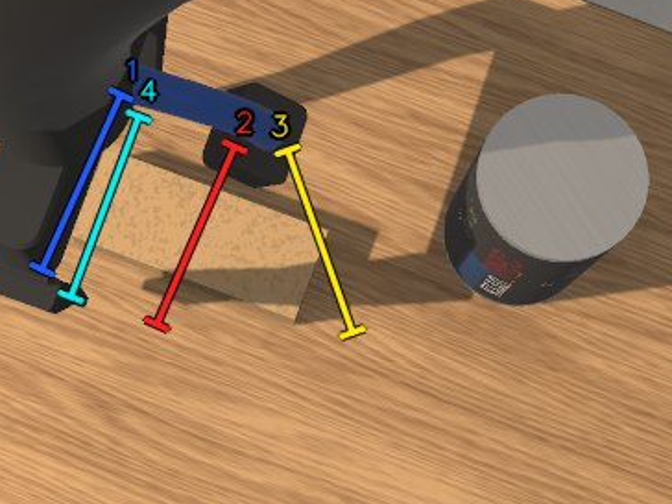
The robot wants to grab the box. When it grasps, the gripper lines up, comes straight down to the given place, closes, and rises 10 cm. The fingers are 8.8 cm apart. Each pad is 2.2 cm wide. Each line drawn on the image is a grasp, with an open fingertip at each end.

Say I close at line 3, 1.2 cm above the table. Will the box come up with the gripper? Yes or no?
No
